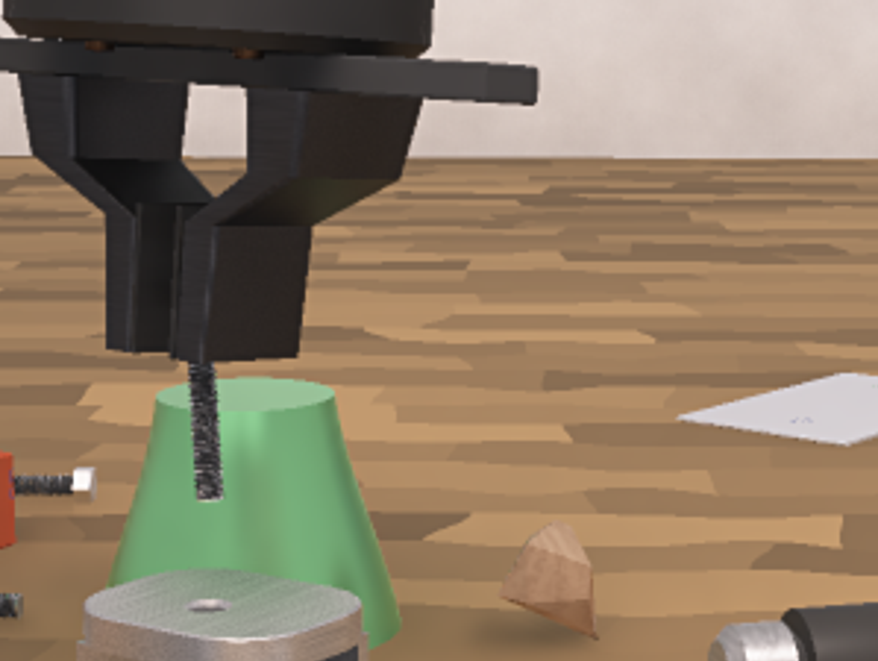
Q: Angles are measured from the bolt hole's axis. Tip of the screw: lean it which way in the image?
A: Left

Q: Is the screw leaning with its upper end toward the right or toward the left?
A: Its upper end is leaning toward the left.

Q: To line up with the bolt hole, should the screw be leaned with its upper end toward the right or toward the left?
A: Its upper end should be leaned toward the right.
